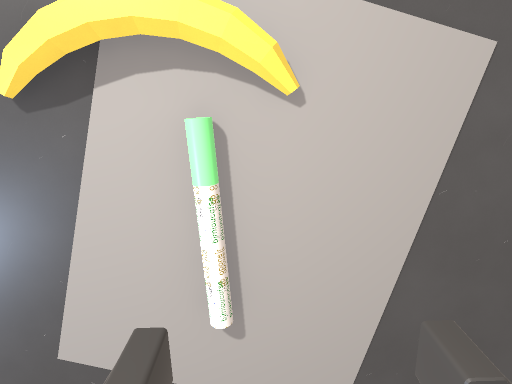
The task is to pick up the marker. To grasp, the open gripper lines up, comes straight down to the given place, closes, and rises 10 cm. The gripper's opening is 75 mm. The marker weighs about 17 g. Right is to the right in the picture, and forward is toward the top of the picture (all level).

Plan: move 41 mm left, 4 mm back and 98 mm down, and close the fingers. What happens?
The fingers miss it, and close on air.

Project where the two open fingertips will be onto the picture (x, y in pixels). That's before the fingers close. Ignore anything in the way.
(142, 238) and (268, 235)

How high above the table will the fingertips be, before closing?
26 mm

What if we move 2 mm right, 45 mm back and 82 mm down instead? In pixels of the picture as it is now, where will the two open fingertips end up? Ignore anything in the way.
(214, 315) and (343, 311)

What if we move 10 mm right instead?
(203, 354) and (449, 348)

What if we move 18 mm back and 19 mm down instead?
(186, 359) and (387, 354)

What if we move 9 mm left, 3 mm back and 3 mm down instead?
(145, 354) and (383, 348)
